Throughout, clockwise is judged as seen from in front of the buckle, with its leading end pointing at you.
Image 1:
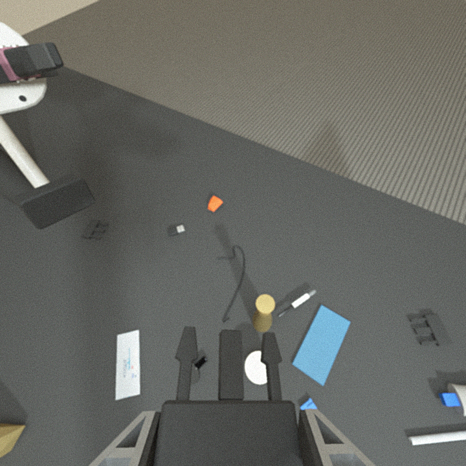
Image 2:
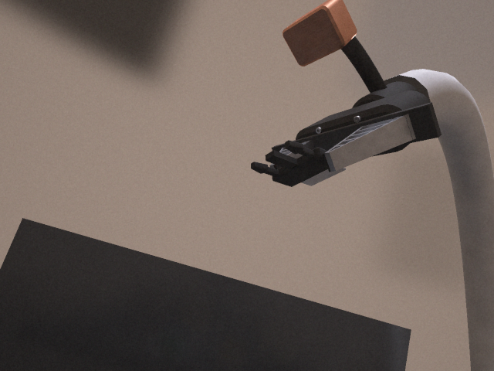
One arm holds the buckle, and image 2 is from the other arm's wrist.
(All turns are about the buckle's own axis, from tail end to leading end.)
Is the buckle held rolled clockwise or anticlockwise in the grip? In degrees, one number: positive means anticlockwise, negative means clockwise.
15
